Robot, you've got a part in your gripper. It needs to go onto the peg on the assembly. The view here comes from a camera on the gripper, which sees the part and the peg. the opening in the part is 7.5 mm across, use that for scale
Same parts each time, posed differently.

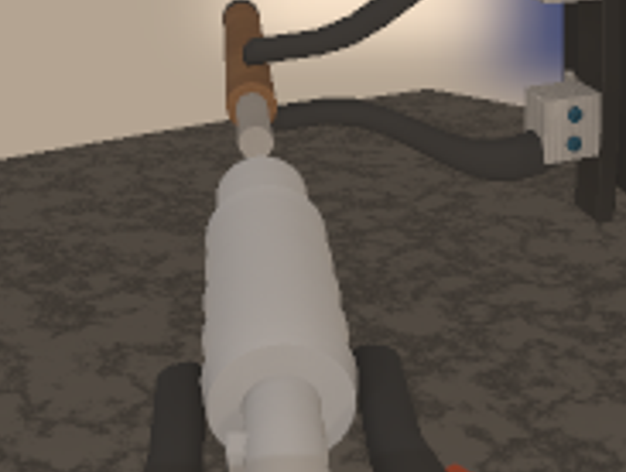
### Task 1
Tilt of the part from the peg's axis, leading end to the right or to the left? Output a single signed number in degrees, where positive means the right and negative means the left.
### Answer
0
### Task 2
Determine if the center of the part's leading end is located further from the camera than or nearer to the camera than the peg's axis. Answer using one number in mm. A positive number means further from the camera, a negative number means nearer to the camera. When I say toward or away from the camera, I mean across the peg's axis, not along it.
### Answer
0.0
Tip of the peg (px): (255, 143)

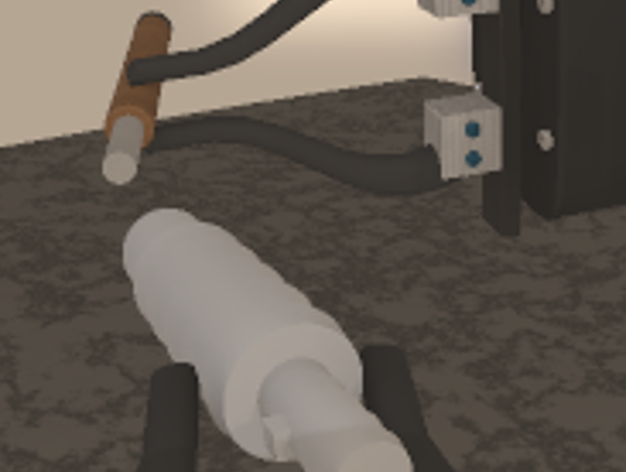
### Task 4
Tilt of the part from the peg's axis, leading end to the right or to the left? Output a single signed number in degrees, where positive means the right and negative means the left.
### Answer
-15
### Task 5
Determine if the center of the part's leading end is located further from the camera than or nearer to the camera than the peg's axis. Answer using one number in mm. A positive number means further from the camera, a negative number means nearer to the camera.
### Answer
1.1
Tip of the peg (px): (119, 168)

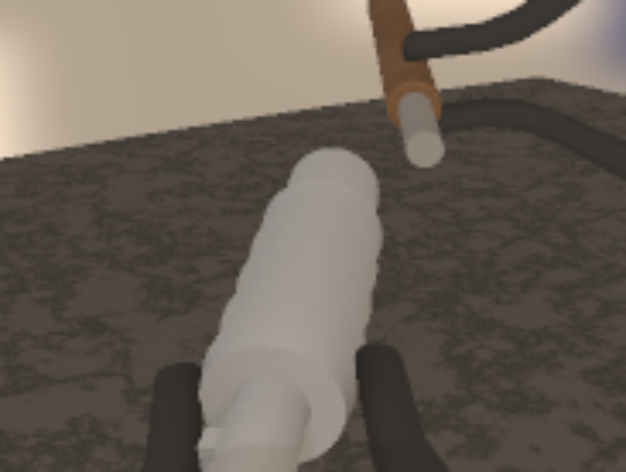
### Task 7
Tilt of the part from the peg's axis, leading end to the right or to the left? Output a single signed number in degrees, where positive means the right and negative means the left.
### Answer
7
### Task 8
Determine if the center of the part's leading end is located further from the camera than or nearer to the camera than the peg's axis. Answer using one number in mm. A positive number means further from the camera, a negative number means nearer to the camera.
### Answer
0.8
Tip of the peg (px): (425, 149)

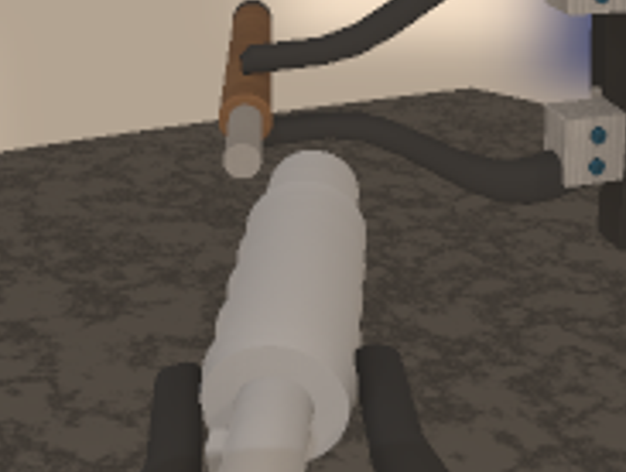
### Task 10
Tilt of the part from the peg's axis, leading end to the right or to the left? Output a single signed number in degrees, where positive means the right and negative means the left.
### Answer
6
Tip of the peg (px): (242, 161)

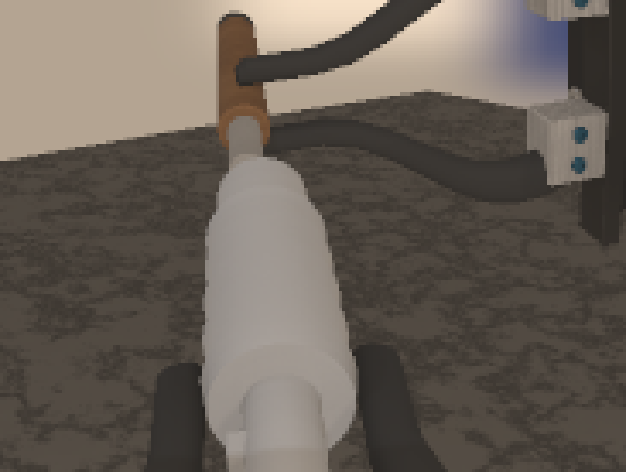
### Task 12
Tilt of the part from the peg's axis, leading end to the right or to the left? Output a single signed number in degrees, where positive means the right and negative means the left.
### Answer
0
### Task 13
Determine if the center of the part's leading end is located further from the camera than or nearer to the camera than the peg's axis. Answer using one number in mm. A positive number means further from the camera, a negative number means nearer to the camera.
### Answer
-1.4
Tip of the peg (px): (247, 170)

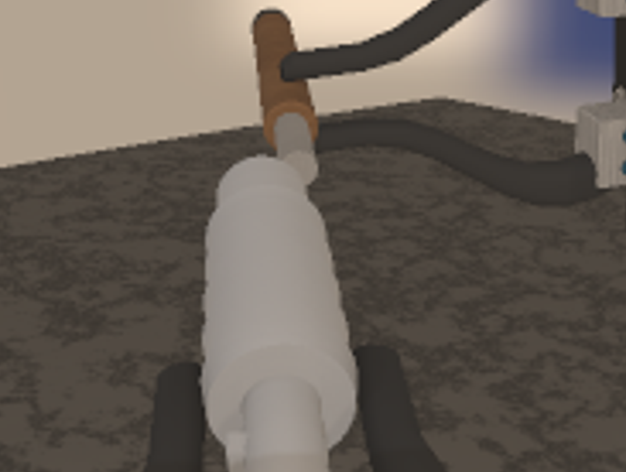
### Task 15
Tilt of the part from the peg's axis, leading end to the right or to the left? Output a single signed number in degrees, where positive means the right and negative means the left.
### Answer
-1
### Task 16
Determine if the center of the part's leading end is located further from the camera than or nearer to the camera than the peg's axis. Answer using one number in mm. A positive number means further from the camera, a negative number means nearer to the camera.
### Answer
0.7
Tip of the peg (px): (298, 169)

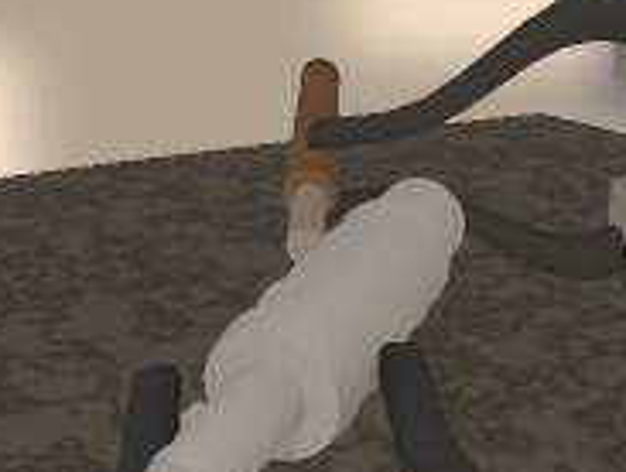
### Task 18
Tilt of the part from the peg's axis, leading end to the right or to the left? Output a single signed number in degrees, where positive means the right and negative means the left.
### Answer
20
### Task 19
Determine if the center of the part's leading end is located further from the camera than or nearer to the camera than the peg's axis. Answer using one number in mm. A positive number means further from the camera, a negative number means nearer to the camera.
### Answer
-9.0
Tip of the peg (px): (304, 246)

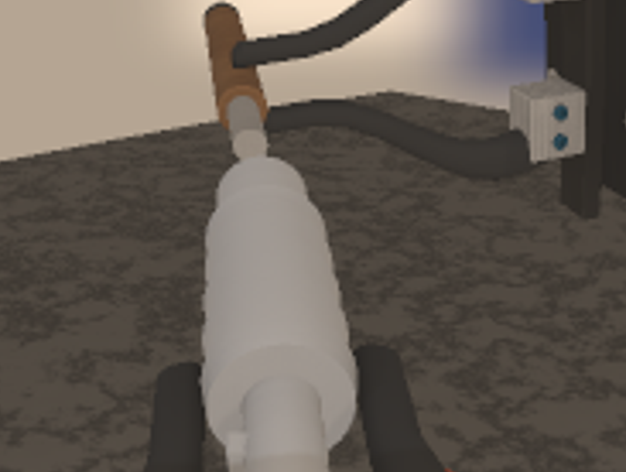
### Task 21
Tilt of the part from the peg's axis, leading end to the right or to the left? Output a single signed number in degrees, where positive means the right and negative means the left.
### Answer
2
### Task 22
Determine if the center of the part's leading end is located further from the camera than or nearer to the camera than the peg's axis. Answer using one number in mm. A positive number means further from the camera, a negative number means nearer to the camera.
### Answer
0.0
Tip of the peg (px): (250, 145)
